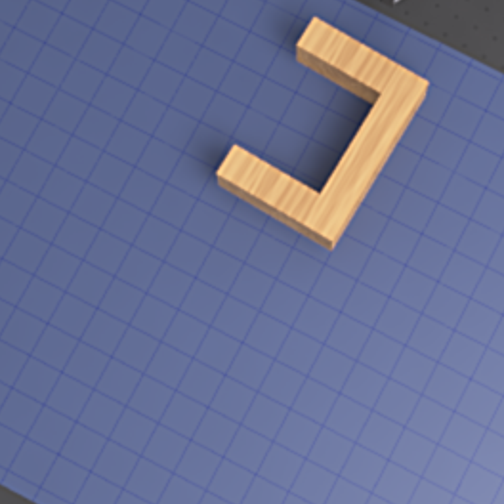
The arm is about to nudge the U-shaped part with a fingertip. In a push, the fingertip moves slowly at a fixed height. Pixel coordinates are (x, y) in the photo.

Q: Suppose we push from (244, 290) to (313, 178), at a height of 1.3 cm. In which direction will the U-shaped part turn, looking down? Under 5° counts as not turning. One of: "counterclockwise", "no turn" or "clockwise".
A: no turn
